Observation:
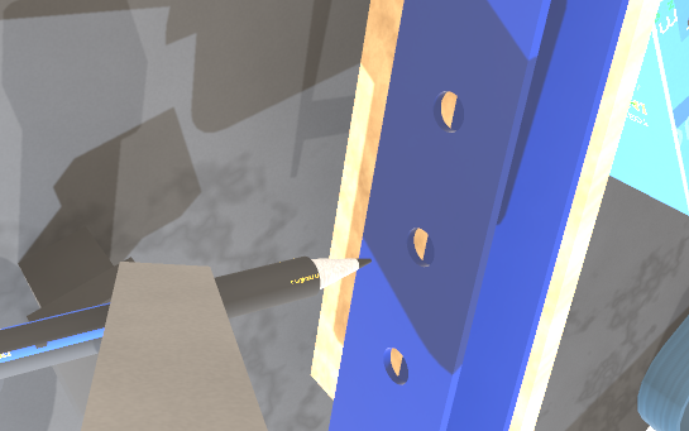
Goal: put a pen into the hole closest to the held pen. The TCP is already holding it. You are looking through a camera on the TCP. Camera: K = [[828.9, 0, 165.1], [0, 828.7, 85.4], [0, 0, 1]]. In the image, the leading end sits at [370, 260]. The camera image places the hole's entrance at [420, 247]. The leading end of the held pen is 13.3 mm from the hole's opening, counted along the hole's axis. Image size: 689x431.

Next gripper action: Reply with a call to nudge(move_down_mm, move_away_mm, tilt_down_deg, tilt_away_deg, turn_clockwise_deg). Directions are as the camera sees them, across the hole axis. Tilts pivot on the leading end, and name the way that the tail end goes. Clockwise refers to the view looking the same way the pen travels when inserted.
nudge(-0.1, -0.2, 0, 0, 0)

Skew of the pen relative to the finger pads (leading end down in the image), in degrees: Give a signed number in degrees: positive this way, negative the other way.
-0.1
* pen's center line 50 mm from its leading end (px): [150, 315]
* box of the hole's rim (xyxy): [406, 228, 434, 266]
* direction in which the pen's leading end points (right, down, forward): [0.90, -0.11, 0.42]
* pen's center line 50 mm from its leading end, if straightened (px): [150, 315]
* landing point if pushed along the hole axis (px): [419, 248]
